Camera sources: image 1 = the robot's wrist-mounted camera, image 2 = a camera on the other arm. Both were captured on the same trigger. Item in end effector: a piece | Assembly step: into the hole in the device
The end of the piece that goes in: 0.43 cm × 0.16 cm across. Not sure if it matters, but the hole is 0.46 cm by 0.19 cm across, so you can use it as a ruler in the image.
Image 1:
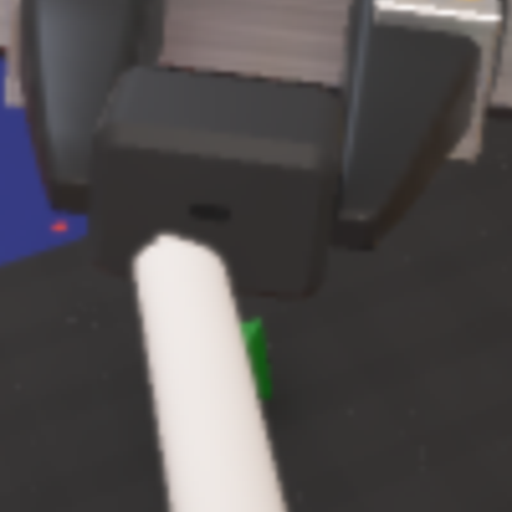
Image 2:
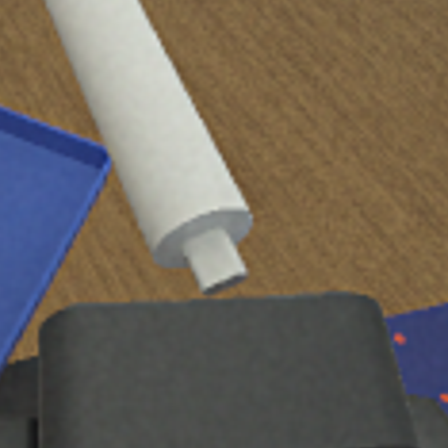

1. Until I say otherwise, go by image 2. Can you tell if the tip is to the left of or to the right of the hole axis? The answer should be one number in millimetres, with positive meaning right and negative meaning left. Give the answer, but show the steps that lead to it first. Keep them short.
Tip at [225, 284], hole at [202, 350]
Gap along the axis ≈ 7.2 mm
Pushed straight in, it lands at [235, 349]
Its miss has a component of 33.7 px right
Scale that way ≈ 12.34 px/mm
Offset = 33.7 / 12.34 = 2.7 mm
Final answer: 2.7
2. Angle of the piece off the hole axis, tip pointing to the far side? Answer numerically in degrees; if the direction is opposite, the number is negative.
4
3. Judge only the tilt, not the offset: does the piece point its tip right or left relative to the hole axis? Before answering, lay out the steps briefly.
Tip at [225, 284]
30 mm back along its center line: [122, 70]
If it were straight, that would be at [188, 69]
The difference has a component of 64.3 px left
At about 9.47 px/mm, that's 64.3 / 9.47 = 6.8 mm
Its tail end leans asin(6.8 / 30) = 13° that way, so its tip points right
Final answer: right
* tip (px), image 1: [175, 245]
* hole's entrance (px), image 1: [210, 212]
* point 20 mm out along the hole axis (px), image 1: [186, 315]
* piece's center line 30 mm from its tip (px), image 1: [210, 419]
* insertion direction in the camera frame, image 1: [0.21, -0.46, 0.87]
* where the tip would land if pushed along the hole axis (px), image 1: [184, 211]
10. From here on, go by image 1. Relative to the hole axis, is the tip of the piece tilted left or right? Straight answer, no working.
left
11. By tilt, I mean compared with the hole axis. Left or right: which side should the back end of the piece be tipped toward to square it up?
Left
